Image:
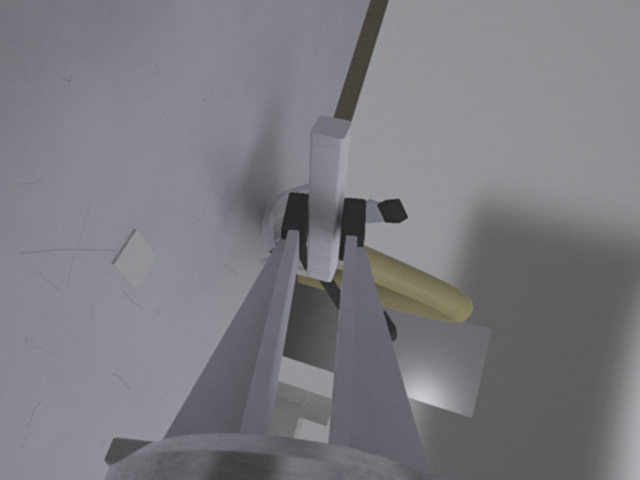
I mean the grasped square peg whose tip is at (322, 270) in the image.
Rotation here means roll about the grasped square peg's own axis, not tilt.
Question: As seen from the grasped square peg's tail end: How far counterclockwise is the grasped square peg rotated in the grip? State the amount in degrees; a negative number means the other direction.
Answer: -12
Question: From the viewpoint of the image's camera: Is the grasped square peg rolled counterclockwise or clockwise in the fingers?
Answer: Clockwise
